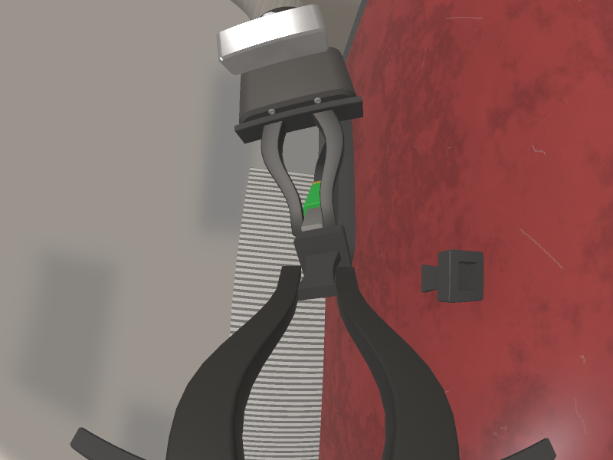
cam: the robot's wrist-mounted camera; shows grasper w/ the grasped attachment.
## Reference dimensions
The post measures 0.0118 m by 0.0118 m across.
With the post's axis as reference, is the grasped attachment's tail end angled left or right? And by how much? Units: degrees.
Left, 3°
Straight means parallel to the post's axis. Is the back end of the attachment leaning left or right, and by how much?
Left, 3°
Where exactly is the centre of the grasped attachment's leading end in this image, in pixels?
[325, 249]
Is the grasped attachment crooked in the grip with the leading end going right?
Yes
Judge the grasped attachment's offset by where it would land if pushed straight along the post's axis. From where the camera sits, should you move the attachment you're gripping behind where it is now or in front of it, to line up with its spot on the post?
Behind
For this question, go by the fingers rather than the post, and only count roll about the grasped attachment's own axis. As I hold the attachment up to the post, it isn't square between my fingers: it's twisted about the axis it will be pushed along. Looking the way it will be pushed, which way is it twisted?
Counterclockwise
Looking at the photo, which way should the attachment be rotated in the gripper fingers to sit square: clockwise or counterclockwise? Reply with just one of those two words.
clockwise
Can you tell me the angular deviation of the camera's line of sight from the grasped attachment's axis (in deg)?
28°
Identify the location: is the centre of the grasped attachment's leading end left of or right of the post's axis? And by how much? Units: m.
Right, 0.0072 m
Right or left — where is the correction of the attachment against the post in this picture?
Left
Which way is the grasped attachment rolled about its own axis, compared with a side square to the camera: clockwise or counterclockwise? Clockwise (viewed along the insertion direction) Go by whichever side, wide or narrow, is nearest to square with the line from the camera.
Counterclockwise
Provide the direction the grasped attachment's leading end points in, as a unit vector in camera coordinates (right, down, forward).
[0.16, -0.39, 0.91]
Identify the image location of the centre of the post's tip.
[313, 234]
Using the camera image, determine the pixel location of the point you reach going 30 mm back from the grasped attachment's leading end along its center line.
[317, 285]
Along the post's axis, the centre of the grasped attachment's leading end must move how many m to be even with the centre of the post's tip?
0.0248 m
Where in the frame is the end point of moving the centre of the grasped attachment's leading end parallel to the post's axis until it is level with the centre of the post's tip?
[326, 230]
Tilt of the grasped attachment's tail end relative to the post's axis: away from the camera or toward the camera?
Away
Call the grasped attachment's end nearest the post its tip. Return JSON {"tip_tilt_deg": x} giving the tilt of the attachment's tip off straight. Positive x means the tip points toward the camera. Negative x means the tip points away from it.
{"tip_tilt_deg": 2}
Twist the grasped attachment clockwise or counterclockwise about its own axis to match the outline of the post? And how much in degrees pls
Clockwise, 2°
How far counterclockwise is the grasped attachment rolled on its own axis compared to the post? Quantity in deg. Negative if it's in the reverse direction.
+2
